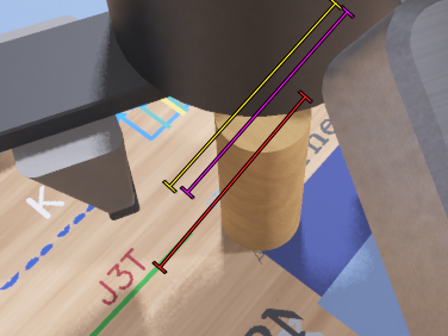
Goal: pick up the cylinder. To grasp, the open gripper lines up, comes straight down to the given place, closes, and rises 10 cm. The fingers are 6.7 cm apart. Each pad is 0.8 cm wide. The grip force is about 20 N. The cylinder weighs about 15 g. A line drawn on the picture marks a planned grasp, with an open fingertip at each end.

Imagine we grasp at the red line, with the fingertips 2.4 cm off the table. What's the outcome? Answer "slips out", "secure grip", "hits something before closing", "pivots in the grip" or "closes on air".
secure grip
